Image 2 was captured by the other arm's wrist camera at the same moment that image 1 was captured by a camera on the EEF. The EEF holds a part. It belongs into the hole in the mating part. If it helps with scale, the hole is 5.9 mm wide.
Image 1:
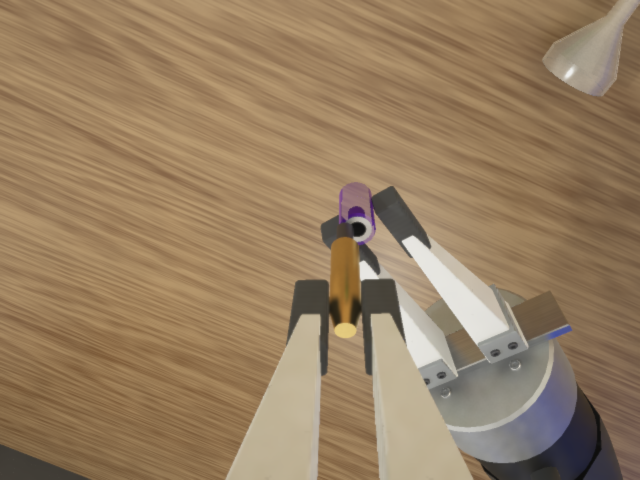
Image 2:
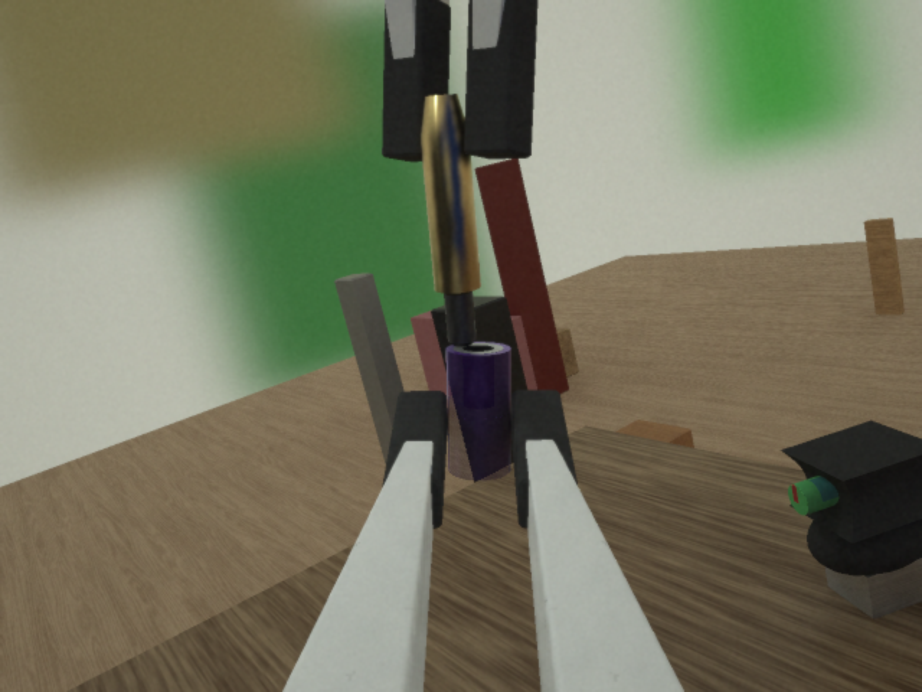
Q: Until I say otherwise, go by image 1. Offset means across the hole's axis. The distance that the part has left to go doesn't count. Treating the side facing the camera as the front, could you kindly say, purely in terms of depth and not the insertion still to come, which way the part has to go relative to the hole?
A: Toward the back

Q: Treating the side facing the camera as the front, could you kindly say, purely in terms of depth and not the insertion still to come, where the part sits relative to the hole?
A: In front of it

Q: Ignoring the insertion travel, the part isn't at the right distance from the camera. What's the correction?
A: Move it farther from the camera.

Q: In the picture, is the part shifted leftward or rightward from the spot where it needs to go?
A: It's shifted leftward.

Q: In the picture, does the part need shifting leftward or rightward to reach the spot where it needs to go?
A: It needs shifting rightward.

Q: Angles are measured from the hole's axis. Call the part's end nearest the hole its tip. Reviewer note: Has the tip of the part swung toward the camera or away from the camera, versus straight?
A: The tip has swung 6° toward the camera.

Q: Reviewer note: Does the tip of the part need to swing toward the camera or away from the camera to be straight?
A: The tip needs to swing 6° away from the camera.

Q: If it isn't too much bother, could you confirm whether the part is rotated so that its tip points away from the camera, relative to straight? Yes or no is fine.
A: No
